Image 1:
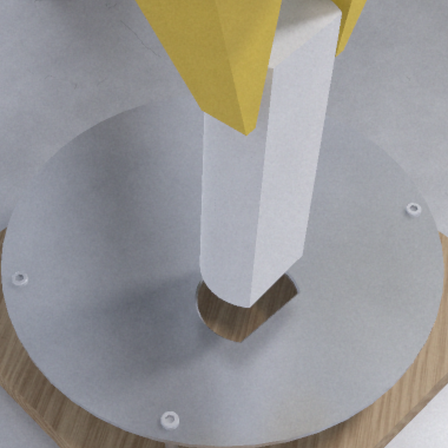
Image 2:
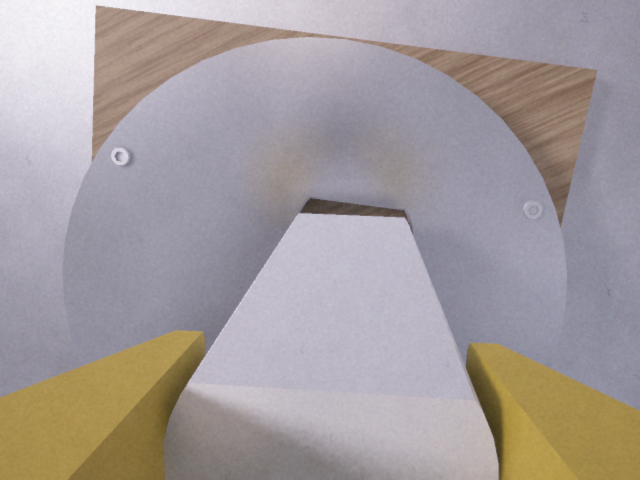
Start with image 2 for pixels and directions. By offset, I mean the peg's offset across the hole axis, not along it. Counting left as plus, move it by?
-1 mm

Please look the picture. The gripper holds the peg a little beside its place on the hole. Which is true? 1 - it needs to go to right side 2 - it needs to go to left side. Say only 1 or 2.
1

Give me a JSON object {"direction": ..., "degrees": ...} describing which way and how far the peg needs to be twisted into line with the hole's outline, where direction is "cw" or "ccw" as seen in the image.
{"direction": "cw", "degrees": 6}

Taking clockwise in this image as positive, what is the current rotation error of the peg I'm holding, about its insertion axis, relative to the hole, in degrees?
-6°

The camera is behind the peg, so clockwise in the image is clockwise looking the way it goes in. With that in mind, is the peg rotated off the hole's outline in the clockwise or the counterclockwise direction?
It's rotated off in the counterclockwise direction.

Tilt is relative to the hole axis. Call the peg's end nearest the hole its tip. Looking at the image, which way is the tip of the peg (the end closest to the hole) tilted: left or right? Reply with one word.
right
